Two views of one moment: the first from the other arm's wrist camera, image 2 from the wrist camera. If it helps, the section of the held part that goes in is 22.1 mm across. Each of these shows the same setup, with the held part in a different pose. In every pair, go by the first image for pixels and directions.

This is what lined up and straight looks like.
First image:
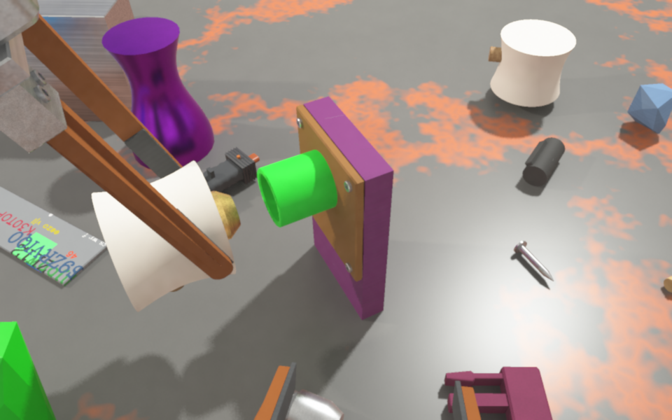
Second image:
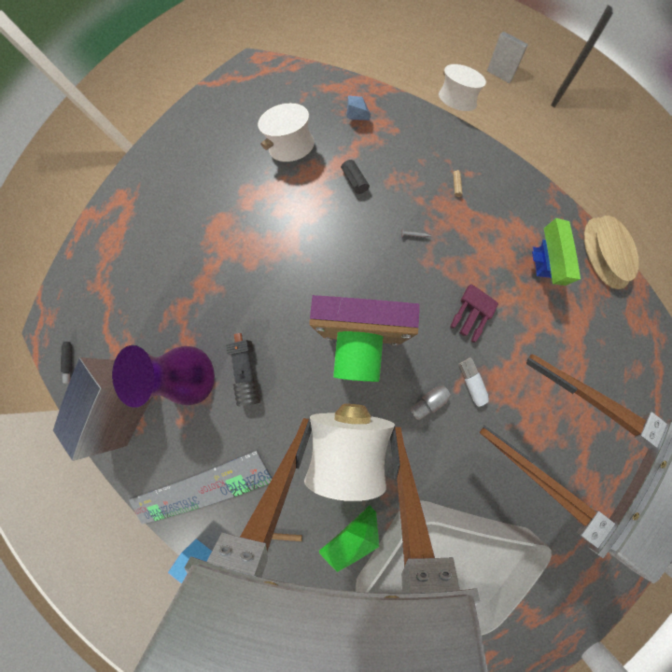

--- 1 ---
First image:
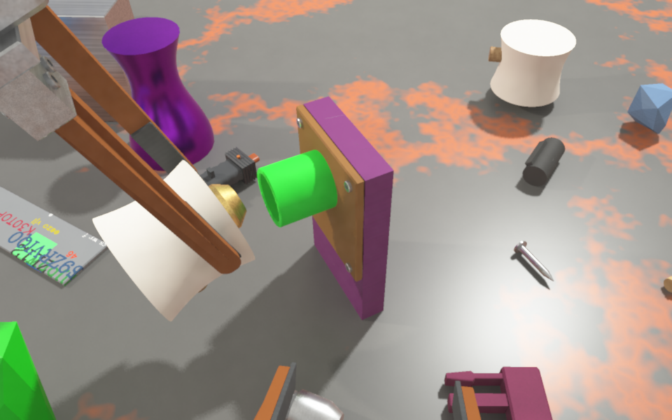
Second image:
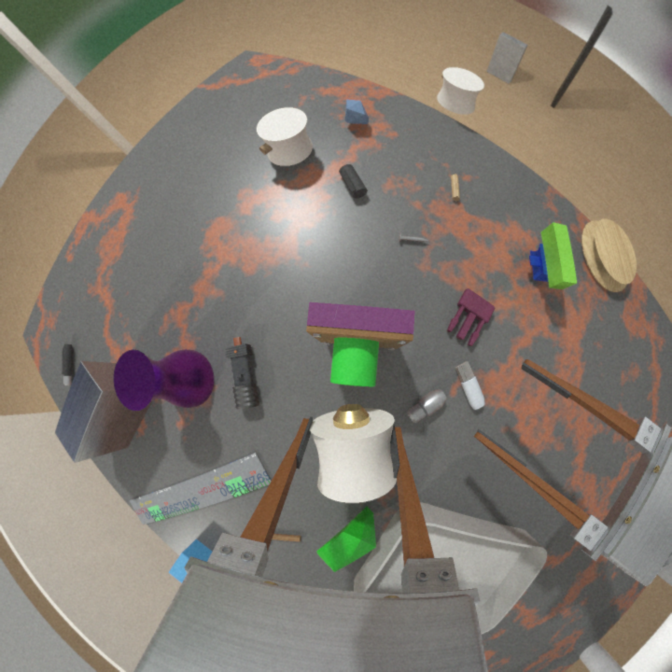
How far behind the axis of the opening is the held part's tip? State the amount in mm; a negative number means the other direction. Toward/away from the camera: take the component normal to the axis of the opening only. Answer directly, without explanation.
-4.4
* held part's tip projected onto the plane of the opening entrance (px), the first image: (266,187)

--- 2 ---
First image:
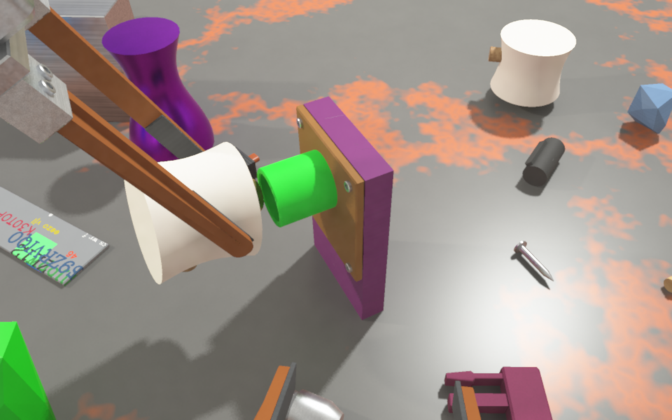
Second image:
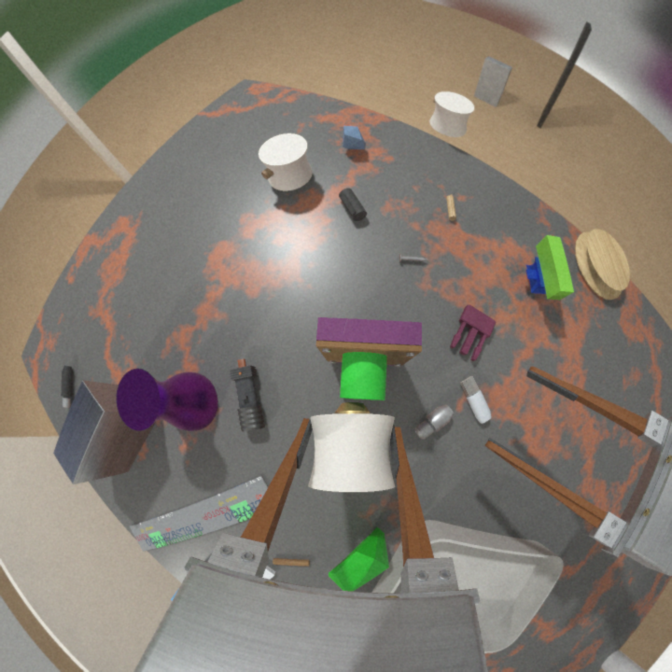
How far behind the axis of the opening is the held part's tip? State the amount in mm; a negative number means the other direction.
5.1
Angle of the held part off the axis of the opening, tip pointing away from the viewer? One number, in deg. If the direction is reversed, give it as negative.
10
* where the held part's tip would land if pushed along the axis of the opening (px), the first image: (264,192)

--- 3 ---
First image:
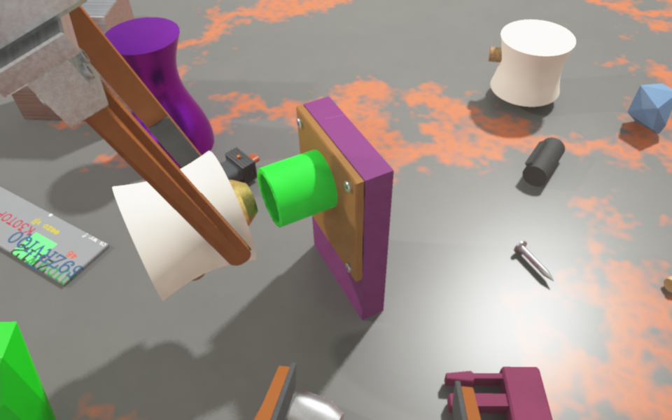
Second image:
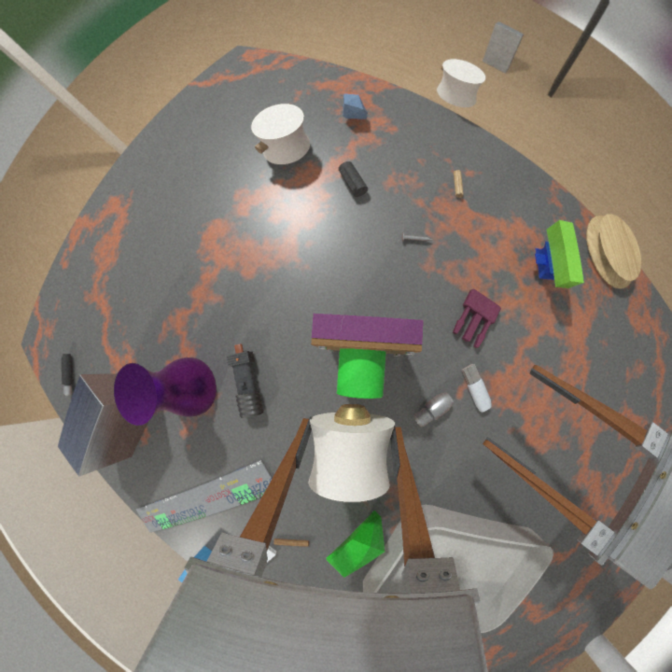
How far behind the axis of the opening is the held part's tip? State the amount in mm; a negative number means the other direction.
2.2
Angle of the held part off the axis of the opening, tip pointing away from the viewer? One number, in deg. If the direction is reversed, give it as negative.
0
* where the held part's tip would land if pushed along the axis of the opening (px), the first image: (265,192)

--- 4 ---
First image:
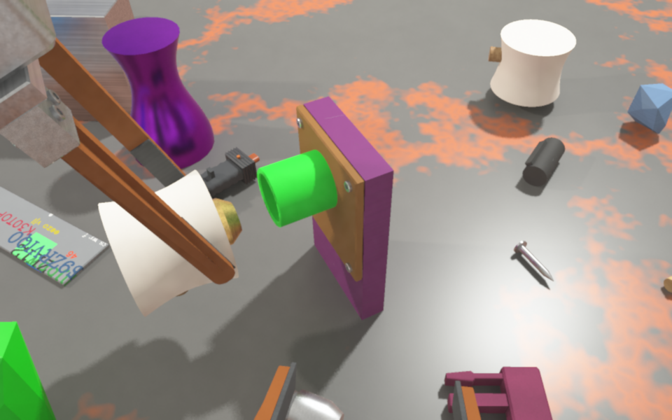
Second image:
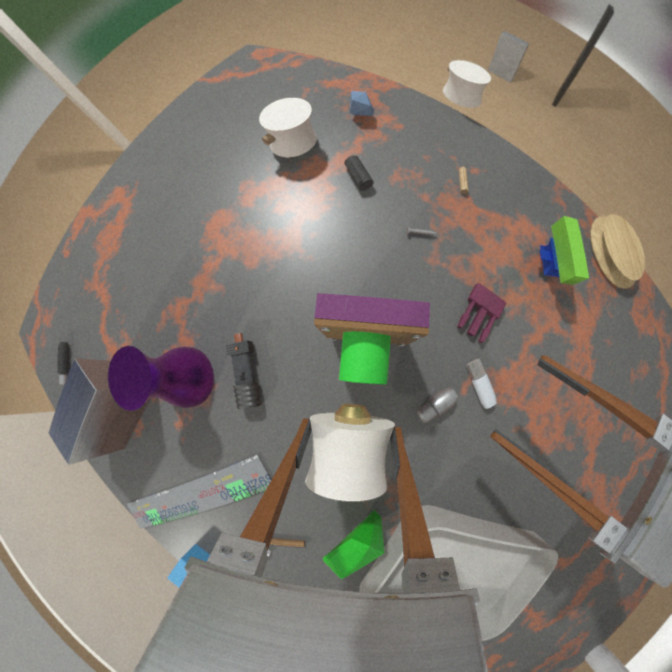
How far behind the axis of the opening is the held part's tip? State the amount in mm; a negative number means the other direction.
8.6
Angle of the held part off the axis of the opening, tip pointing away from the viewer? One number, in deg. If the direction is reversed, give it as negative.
0
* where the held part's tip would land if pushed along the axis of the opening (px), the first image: (267,205)
